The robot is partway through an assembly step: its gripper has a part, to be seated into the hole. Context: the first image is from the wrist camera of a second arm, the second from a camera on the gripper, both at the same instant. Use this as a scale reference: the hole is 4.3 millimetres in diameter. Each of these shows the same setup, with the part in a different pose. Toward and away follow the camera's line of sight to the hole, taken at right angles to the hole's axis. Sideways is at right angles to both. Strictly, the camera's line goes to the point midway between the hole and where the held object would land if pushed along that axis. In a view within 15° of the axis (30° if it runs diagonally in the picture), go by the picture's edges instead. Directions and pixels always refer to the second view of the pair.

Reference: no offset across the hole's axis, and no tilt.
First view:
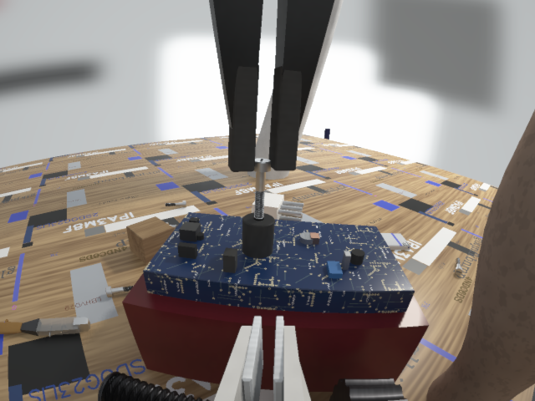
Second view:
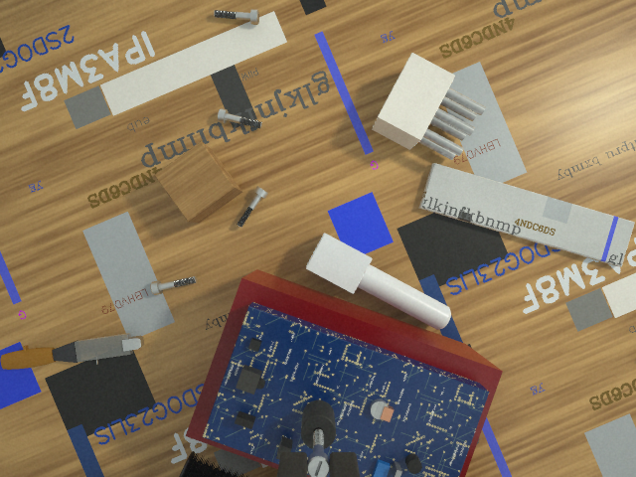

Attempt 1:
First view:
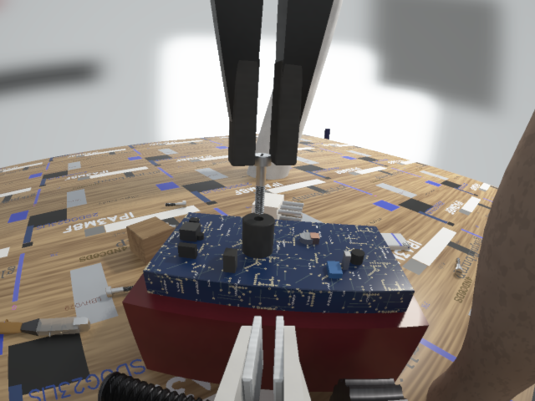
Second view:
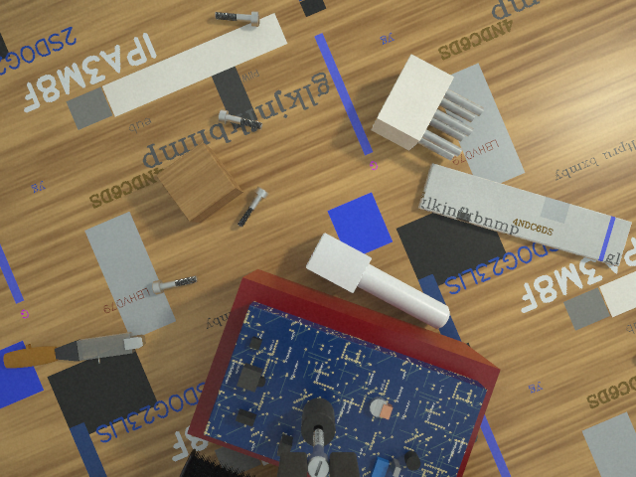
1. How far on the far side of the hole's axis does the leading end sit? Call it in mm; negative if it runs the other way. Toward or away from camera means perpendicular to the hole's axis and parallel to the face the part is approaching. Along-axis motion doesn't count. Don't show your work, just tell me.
0.1

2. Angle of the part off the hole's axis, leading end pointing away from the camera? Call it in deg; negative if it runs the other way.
0.0

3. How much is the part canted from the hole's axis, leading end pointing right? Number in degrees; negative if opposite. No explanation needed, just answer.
0.0

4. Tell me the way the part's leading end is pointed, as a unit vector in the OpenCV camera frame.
[0.00, 0.00, 1.00]

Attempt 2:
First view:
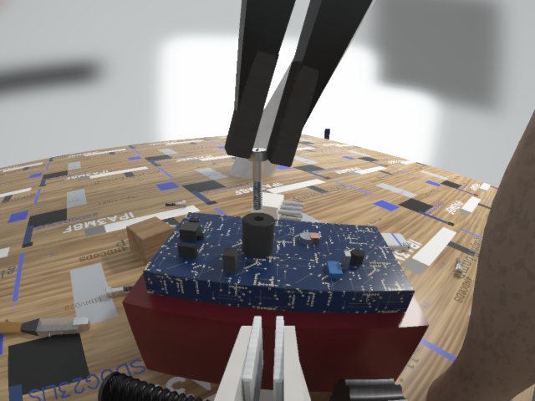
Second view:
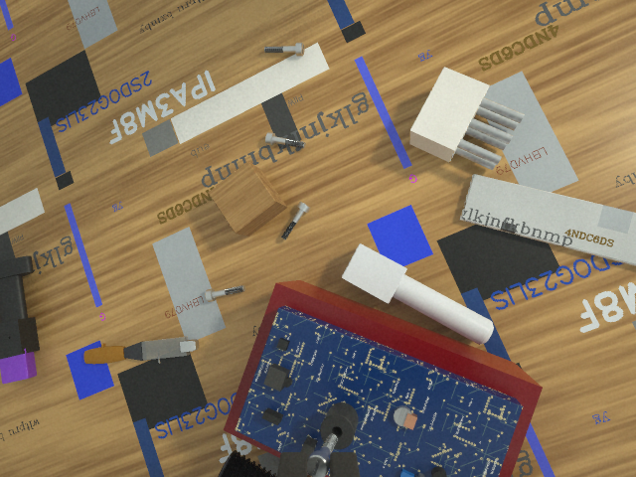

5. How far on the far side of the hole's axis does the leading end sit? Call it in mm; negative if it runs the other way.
1.0

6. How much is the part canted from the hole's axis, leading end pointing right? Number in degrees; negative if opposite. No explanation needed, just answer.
2.6

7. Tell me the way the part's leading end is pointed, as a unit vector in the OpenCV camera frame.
[0.25, 0.08, 0.97]

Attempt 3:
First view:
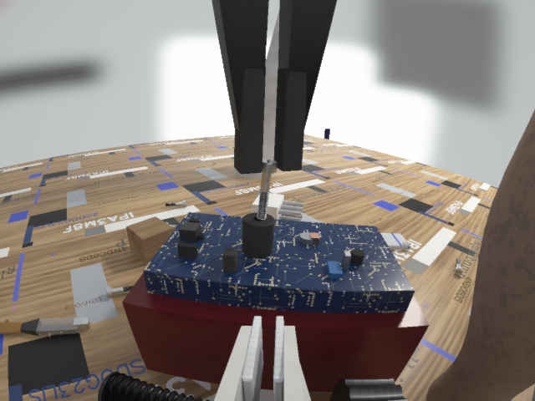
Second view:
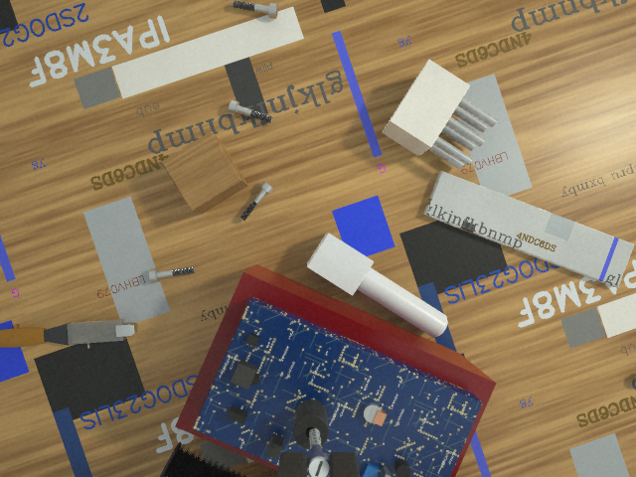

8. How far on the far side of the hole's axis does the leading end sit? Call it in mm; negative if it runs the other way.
0.1

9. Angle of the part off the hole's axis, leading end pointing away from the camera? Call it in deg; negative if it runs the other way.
-0.7

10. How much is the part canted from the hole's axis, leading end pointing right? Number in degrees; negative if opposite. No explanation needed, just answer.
-3.4

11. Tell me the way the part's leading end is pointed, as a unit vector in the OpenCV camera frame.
[-0.08, -0.02, 1.00]
